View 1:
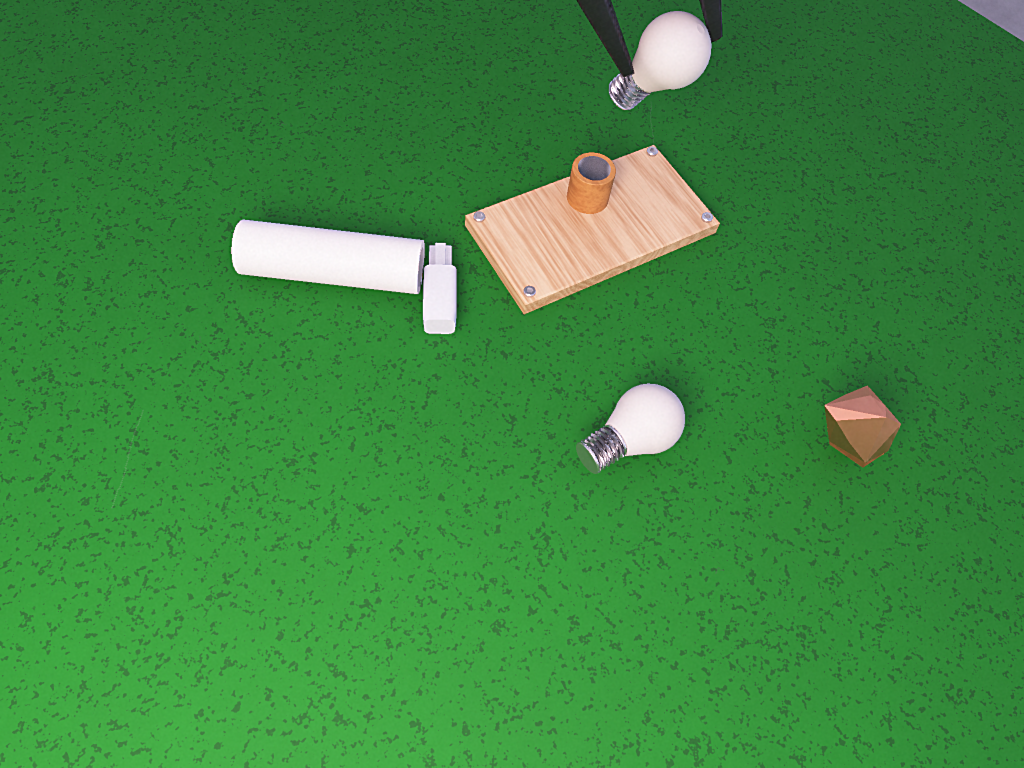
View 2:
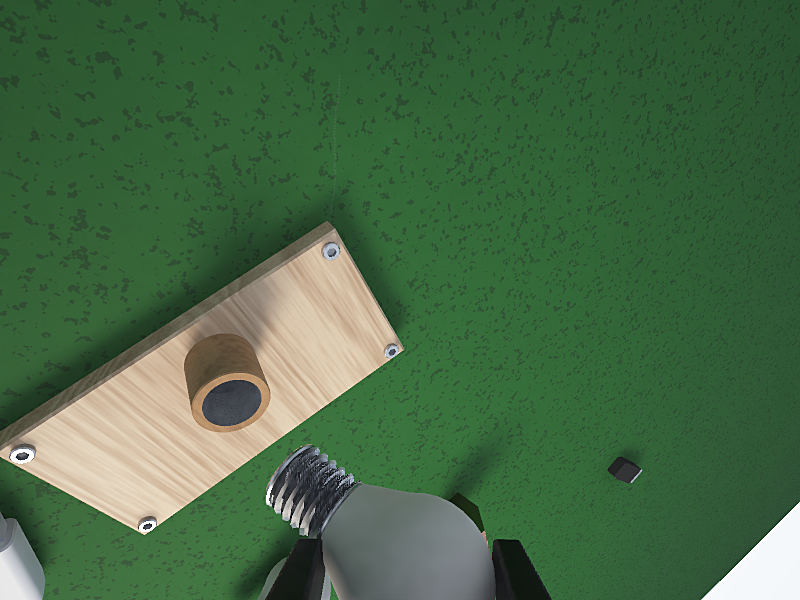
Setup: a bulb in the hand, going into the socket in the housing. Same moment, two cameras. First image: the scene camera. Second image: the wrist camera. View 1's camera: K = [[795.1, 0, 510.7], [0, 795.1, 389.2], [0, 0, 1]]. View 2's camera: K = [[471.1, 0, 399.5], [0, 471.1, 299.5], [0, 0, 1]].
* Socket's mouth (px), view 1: (594, 168)
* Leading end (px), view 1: (620, 95)
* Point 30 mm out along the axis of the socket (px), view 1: (604, 124)
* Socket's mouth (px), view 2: (232, 403)
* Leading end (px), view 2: (289, 472)
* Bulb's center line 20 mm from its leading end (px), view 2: (354, 525)
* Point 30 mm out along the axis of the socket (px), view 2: (253, 475)
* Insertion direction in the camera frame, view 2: [-0.45, -0.45, 0.77]
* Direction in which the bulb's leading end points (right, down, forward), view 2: [-0.81, -0.46, 0.37]
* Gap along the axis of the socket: 40.6 mm
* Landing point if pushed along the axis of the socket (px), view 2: (253, 375)
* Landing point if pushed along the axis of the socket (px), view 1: (606, 156)
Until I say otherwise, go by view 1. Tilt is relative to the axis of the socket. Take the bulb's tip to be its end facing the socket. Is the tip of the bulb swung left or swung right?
It's swung left.
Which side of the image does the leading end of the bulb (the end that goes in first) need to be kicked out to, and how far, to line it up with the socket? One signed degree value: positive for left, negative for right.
-31°
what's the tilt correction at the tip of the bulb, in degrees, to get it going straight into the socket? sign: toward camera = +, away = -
+3°
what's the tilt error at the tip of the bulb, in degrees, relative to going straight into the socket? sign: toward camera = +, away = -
-3°
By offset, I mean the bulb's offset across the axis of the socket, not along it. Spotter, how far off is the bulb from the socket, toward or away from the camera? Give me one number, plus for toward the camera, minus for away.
-10.2 mm
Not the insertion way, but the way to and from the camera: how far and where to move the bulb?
10.2 mm closer to the camera
